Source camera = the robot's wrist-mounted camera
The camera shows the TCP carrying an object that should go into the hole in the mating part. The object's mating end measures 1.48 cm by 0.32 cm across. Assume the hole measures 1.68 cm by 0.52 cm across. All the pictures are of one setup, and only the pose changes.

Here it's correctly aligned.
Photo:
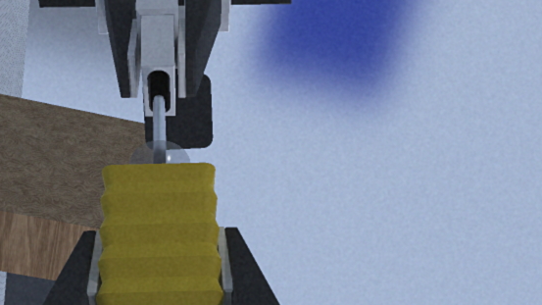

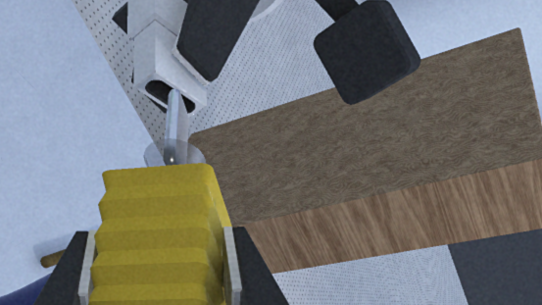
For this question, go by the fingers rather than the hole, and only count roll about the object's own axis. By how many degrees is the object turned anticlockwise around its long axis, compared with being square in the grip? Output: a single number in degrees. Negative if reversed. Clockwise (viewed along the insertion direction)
13
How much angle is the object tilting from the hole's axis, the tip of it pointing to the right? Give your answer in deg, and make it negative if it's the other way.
5
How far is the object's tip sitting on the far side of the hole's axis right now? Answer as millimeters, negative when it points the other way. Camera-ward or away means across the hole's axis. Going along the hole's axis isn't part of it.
-5.0
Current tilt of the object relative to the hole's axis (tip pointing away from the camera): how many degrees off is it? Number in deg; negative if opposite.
-4
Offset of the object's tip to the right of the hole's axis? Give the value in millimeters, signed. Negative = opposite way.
2.3

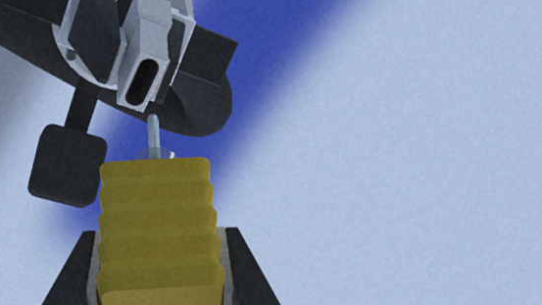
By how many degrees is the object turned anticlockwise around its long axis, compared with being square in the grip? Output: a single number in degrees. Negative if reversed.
0
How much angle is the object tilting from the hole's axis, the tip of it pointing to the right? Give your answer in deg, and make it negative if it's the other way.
-1
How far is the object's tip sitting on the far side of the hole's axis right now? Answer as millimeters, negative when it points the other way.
2.9
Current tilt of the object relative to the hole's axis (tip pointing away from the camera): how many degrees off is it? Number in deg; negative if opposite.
-3
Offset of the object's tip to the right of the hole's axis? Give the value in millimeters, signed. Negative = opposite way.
3.3

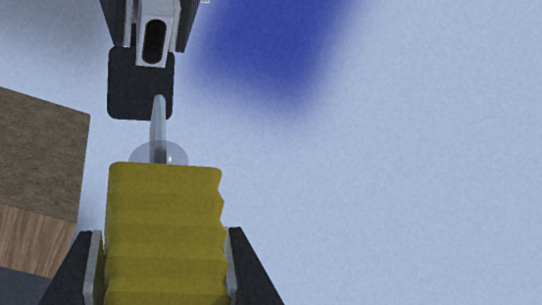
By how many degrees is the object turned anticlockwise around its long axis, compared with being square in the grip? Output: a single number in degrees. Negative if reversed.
-9
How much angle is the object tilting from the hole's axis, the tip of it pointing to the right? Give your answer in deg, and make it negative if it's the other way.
0
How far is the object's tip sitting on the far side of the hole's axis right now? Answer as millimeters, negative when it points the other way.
-0.5
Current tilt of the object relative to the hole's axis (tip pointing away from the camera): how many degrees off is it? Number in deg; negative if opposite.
0
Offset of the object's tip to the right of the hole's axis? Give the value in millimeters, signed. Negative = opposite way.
0.8

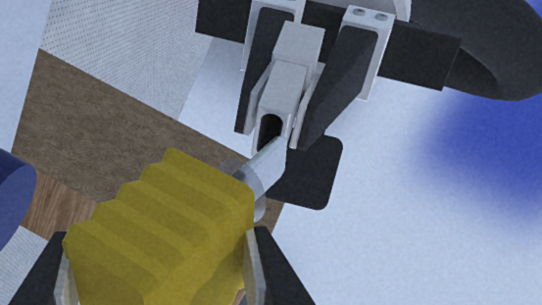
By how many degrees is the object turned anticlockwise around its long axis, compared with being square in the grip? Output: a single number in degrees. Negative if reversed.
4
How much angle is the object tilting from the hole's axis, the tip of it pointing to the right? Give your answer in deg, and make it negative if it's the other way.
21
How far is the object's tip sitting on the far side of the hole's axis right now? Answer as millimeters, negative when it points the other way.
-0.6
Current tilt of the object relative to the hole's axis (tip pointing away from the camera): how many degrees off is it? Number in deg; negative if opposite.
2
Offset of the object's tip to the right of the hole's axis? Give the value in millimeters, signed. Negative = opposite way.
5.0

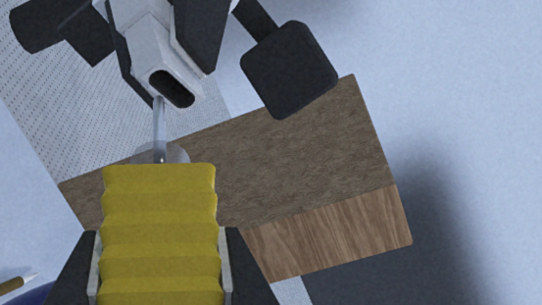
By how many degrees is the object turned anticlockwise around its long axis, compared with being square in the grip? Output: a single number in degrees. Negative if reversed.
0
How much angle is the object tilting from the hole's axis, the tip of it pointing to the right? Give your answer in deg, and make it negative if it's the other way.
11
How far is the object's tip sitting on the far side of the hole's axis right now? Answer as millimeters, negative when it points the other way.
3.7
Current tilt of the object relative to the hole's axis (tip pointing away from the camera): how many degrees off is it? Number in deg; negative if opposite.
-2
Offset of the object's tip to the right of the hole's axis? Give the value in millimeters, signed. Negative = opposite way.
-5.1
